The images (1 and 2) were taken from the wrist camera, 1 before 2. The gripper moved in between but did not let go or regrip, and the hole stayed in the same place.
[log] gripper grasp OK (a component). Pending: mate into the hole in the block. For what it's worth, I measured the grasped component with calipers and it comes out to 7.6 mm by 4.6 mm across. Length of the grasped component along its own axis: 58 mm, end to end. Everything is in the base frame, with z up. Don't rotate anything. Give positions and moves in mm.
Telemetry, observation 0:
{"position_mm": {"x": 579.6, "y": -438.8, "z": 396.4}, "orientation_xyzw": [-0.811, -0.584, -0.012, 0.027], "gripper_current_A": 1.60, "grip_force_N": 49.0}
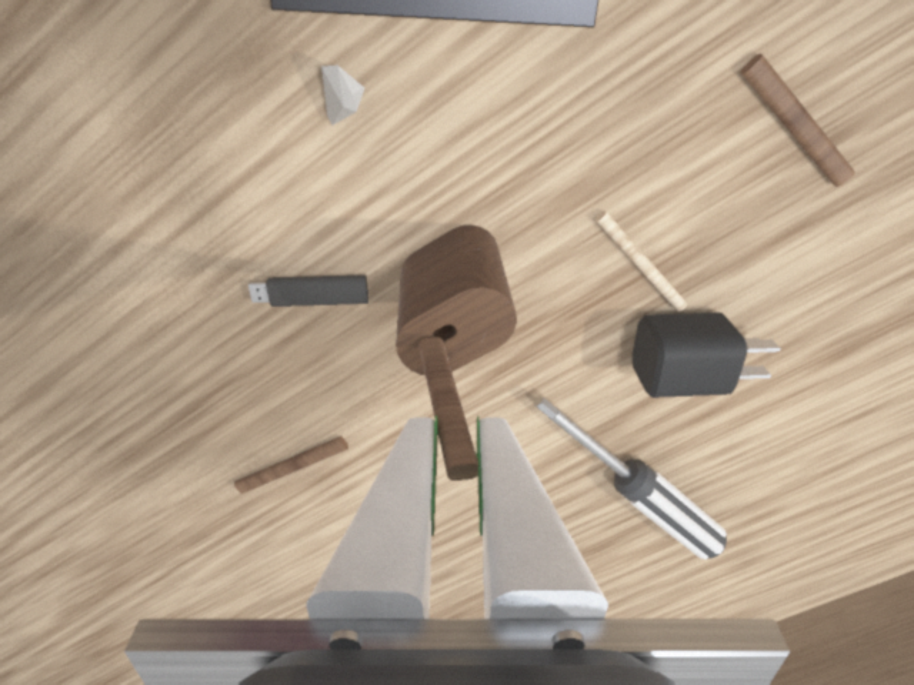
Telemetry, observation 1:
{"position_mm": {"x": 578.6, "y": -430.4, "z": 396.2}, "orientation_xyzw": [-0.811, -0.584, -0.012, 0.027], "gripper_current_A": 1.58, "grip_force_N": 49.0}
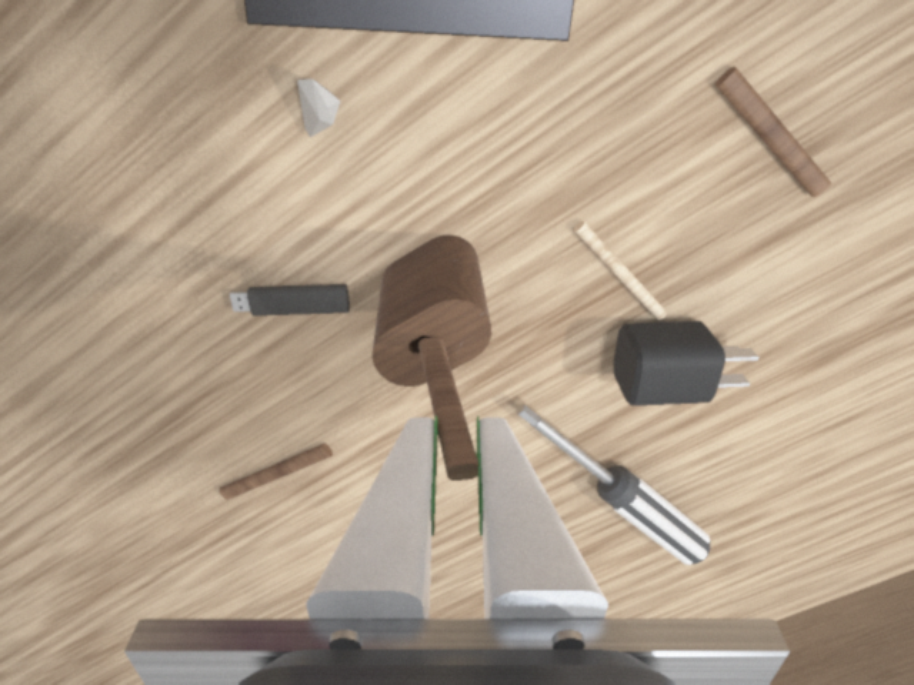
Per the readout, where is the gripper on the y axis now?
-430.4 mm
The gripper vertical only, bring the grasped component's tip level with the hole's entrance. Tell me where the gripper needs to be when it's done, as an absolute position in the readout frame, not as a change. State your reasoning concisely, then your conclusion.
Now at {"x": 578.6, "y": -430.4, "z": 396.2}
Move by {"x": 0.0, "y": 0.0, "z": -1.7}
x: 578.6 + 0.0 = 578.6
y: -430.4 + 0.0 = -430.4
z: 396.2 - 1.7 = 394.5
Answer: {"x": 578.6, "y": -430.4, "z": 394.5}
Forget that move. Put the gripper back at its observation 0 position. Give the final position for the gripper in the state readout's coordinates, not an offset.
{"x": 579.6, "y": -438.8, "z": 396.4}
